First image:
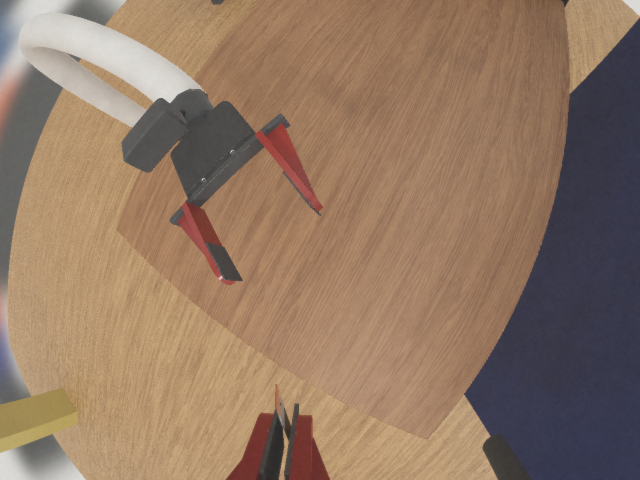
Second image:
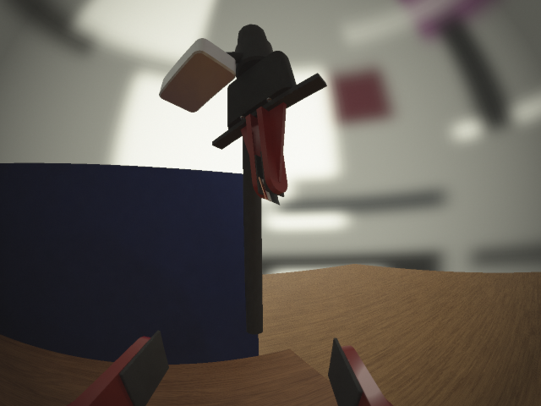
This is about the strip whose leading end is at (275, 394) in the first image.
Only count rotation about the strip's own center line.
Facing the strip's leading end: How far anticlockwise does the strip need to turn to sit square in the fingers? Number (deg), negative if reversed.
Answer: -8

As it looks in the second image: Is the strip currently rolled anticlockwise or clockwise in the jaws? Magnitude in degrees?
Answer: 8° anticlockwise

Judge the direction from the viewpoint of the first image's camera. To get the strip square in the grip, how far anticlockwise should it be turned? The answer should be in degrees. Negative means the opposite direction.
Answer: -8

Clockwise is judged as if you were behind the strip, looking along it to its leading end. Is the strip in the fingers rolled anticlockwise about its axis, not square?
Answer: no
